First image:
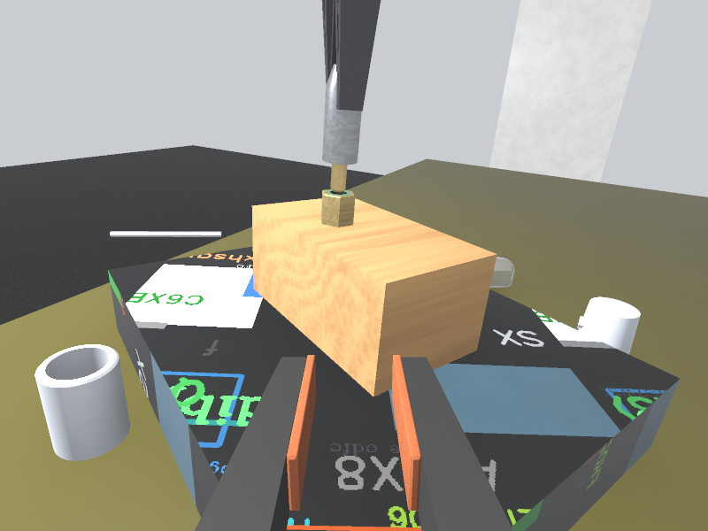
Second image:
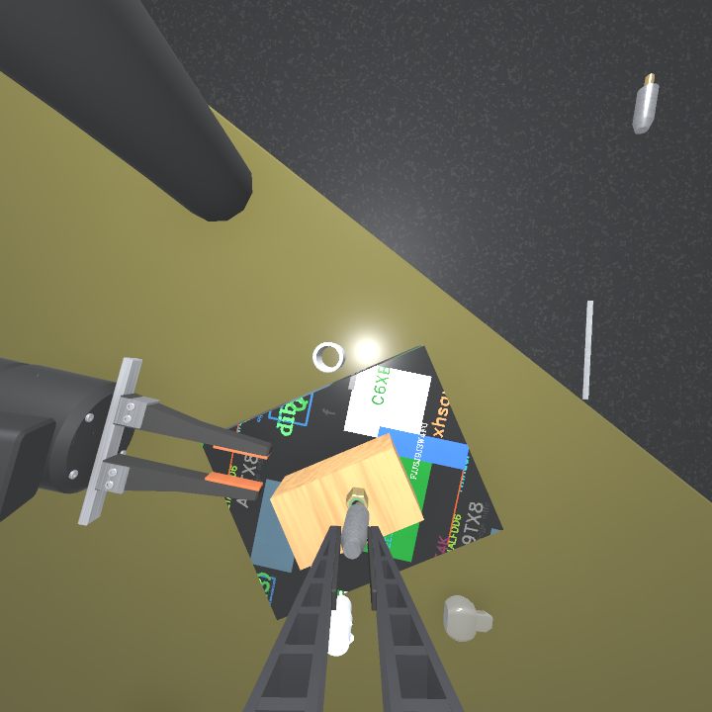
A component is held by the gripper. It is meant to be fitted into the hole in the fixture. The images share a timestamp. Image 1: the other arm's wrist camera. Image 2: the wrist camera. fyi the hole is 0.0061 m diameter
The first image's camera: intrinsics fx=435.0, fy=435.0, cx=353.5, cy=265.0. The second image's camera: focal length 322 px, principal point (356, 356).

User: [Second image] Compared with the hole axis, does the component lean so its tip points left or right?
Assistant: right

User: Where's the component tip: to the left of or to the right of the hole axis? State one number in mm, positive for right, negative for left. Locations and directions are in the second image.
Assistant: 1.6

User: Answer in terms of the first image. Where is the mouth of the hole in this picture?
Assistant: (338, 192)

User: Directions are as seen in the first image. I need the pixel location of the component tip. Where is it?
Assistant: (337, 190)

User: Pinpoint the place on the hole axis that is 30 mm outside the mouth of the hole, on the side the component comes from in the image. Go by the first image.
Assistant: (343, 104)

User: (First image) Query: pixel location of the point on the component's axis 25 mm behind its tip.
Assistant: (342, 119)

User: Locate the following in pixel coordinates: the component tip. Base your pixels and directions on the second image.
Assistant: (359, 505)

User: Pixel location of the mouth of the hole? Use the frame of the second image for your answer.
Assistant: (356, 505)

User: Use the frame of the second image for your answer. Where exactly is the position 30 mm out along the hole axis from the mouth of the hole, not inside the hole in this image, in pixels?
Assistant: (354, 535)

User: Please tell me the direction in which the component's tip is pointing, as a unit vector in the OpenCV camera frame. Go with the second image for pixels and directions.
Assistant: [0.10, -0.01, 1.00]

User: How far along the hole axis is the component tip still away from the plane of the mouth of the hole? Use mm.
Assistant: 0.3 mm

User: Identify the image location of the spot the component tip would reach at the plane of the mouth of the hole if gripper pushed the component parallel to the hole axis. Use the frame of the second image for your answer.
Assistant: (359, 505)

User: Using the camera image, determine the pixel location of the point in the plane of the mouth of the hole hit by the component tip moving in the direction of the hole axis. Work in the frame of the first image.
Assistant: (337, 191)
